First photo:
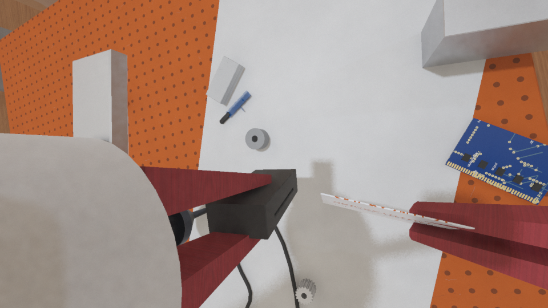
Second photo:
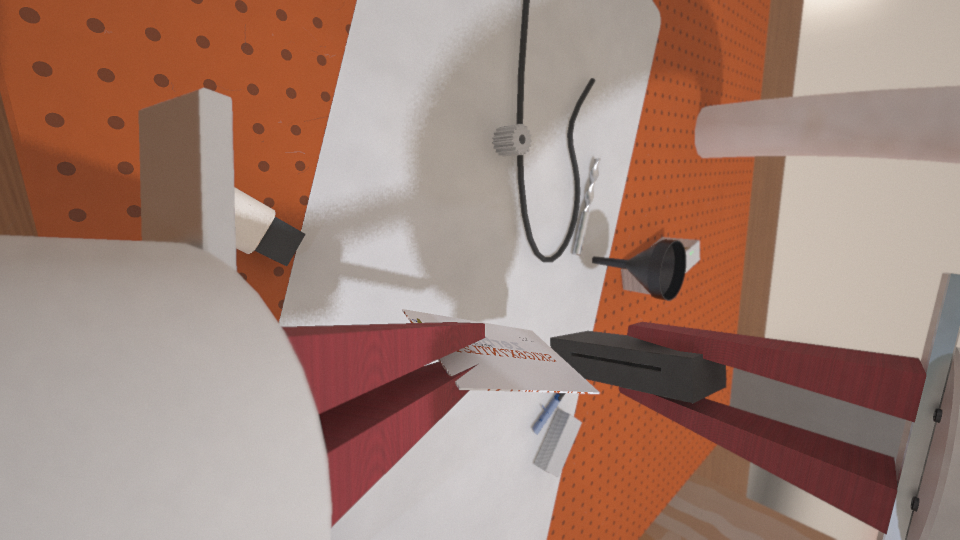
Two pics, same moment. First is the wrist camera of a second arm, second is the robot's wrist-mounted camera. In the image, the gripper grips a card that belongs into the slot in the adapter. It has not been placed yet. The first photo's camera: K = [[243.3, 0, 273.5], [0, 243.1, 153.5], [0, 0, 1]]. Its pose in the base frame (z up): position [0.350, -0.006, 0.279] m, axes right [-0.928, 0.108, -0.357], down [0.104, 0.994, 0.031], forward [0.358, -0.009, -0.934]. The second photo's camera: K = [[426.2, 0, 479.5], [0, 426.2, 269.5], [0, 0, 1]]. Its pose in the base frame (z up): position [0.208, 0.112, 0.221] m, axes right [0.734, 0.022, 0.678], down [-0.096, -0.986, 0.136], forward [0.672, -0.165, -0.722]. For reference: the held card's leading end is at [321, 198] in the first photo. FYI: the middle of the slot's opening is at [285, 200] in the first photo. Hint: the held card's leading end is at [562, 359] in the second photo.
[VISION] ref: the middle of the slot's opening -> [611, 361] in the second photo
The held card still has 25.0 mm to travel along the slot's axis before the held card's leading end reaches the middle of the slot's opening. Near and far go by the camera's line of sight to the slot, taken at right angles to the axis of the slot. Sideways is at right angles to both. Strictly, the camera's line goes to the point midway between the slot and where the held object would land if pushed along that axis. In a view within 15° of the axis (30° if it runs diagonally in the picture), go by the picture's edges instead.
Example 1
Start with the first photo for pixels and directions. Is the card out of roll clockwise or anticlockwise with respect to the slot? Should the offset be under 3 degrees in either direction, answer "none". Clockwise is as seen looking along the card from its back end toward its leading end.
clockwise
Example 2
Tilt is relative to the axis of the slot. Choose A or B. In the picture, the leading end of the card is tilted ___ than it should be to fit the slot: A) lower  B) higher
B
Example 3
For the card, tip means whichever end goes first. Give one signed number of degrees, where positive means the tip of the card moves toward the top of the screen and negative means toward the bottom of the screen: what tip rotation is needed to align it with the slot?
-12
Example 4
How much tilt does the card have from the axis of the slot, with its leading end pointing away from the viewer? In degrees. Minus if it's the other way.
-4
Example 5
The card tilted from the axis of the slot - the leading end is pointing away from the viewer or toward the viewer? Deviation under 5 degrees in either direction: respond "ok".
ok
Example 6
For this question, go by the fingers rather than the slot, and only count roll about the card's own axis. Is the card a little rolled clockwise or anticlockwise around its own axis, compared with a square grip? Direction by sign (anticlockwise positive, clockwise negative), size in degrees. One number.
-28
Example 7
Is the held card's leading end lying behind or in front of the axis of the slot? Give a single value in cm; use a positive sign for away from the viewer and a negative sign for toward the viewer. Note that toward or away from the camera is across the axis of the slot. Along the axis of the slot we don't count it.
1.31
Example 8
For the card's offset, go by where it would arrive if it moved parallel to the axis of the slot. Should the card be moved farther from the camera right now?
No
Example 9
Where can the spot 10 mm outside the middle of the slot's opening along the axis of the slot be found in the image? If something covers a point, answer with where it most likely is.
[298, 200]
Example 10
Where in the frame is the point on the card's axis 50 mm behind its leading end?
[393, 215]
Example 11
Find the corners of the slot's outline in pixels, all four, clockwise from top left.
[293, 187], [293, 189], [275, 216], [274, 214]
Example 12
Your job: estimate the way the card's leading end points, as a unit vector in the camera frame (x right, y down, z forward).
[-0.94, -0.18, 0.27]
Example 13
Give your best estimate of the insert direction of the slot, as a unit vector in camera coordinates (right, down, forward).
[-0.95, 0.04, 0.30]
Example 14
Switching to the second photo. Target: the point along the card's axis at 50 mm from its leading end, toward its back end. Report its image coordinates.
[493, 351]
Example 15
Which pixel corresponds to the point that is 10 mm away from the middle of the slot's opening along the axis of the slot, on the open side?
[600, 364]
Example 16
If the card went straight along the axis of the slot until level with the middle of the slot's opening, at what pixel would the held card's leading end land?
[591, 352]
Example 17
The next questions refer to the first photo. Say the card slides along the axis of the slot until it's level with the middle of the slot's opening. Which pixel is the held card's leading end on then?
[289, 197]
